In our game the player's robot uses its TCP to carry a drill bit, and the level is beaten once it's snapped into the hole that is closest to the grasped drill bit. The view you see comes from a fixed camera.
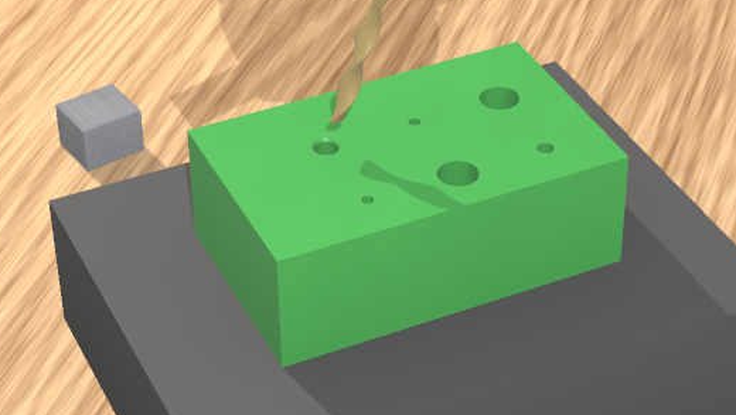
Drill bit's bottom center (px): [337, 119]
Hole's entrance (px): [326, 146]
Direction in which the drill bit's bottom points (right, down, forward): [-0.31, 0.84, 0.43]
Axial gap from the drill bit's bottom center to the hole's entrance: 8.8 mm
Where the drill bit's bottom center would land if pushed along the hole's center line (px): [337, 147]

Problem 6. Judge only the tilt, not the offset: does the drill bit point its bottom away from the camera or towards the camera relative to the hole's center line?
Towards

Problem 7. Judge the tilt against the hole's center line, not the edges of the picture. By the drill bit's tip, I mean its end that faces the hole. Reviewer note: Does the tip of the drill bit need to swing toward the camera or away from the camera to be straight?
The tip needs to swing 9.3° away from the camera.

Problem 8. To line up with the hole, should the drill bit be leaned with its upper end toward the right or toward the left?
Its upper end should be leaned toward the left.

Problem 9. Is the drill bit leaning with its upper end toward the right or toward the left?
Its upper end is leaning toward the right.
